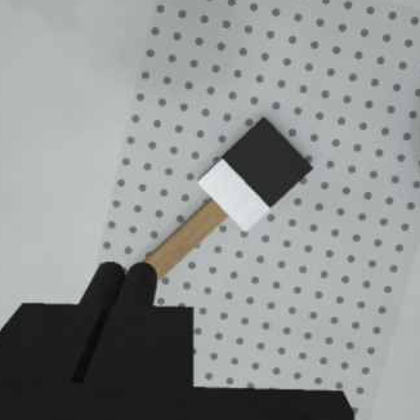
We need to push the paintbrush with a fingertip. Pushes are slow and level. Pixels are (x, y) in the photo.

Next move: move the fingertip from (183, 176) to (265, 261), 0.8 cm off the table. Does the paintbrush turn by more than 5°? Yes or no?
Yes
